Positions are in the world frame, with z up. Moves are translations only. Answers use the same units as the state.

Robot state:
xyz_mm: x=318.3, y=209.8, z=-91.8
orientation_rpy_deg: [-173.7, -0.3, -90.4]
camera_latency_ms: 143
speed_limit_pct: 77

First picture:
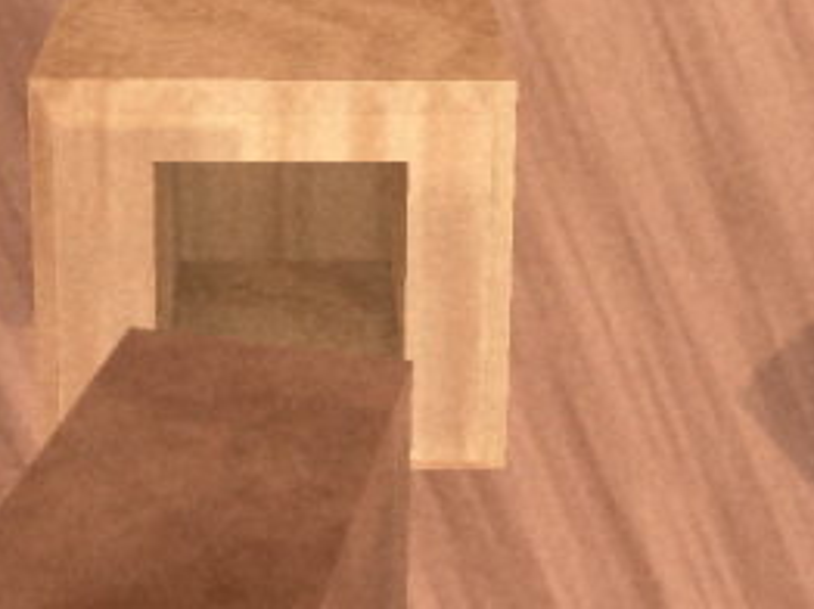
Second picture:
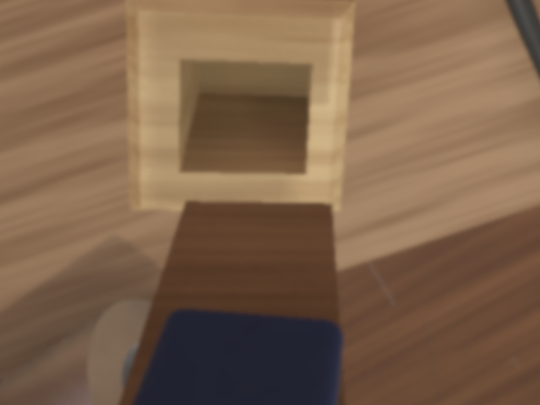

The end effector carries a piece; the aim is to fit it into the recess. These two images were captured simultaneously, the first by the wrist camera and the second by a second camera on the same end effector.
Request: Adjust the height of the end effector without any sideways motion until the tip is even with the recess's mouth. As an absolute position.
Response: x=318.3, y=209.8, z=-121.3
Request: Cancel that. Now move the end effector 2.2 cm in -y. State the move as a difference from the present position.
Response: x=0.0, y=-22.0, z=0.0
